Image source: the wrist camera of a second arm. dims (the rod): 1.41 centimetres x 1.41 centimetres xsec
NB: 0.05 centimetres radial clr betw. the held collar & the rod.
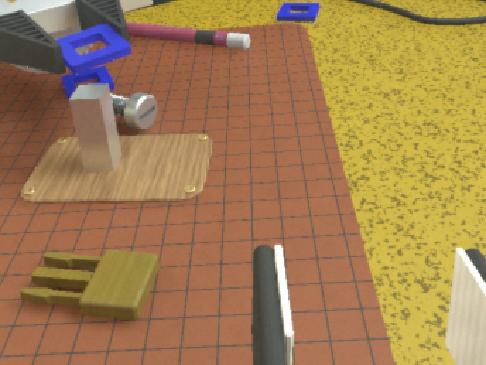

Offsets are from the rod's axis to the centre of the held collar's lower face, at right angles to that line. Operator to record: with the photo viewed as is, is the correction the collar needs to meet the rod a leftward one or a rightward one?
Leftward
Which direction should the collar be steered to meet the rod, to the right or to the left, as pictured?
It should be steered to the left.
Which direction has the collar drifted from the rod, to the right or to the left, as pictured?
It has drifted to the right.
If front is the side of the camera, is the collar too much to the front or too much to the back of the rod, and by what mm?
Too much to the back, 10.0 mm.
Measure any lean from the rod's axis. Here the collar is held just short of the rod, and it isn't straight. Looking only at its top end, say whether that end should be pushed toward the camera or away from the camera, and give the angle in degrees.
Away from the camera, 7°
